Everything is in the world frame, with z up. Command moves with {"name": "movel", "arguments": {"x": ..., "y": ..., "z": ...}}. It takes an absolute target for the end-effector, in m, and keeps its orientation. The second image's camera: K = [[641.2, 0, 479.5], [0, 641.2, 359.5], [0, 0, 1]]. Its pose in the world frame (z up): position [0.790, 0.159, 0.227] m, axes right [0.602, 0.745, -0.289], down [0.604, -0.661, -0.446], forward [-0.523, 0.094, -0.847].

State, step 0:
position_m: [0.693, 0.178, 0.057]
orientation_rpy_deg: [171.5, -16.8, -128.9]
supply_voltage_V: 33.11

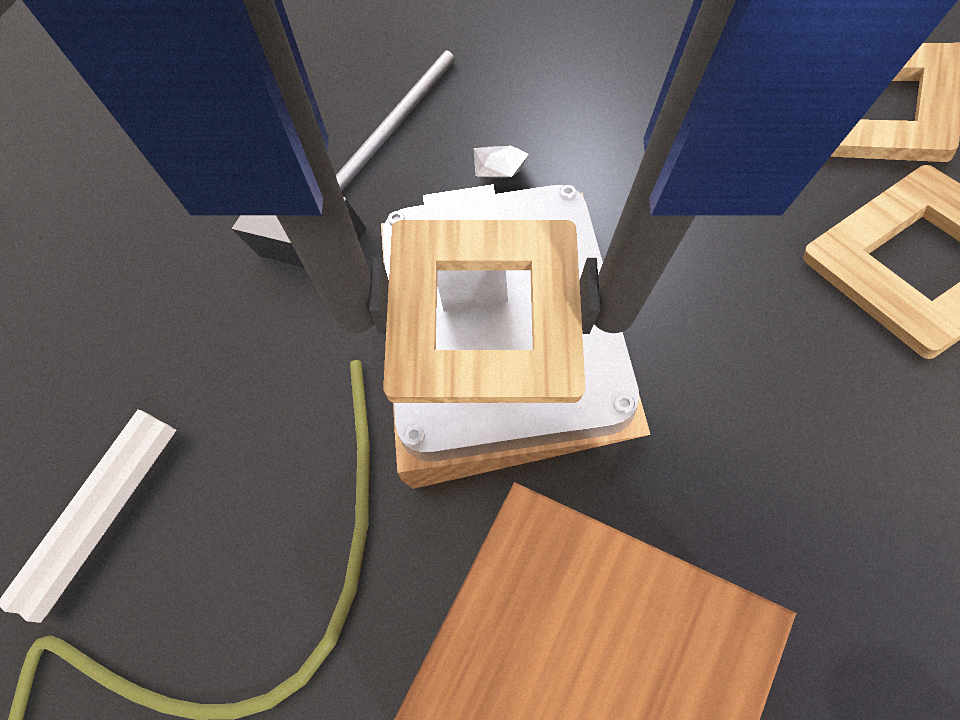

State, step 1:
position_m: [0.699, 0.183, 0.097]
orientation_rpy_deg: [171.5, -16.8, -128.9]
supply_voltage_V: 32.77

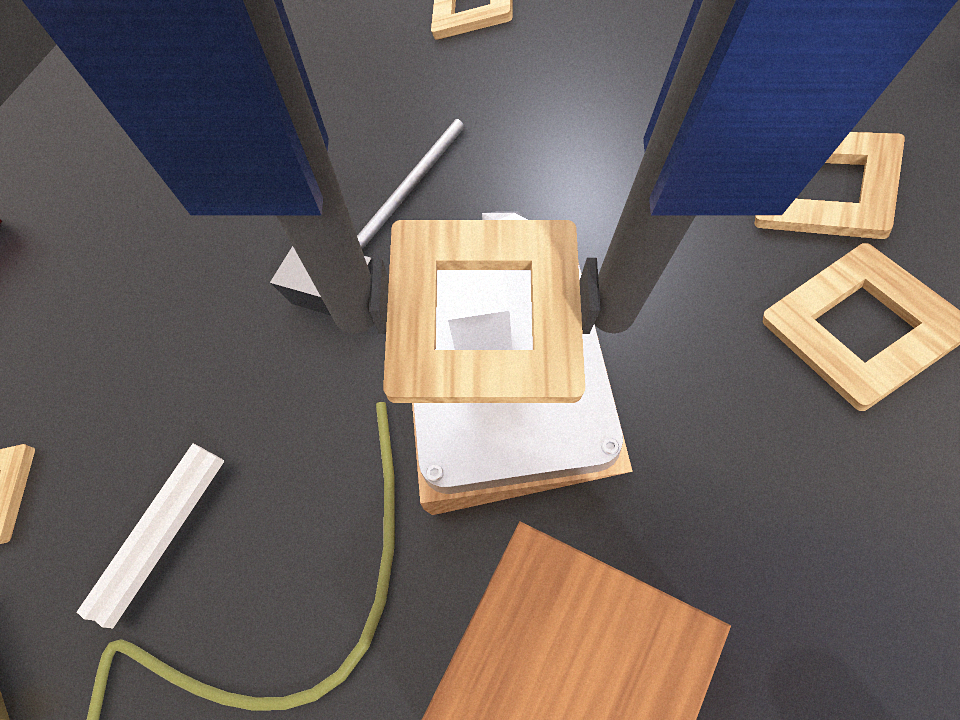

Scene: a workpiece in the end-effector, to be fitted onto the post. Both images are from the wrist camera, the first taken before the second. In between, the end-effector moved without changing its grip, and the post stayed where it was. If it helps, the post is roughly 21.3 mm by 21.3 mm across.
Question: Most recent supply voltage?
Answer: 32.77 V
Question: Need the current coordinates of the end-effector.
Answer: [0.699, 0.183, 0.097]
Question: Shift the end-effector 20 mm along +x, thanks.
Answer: {"name": "movel", "arguments": {"x": 0.719, "y": 0.183, "z": 0.097}}
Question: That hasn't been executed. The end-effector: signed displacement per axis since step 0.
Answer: [0.006, 0.005, 0.040]
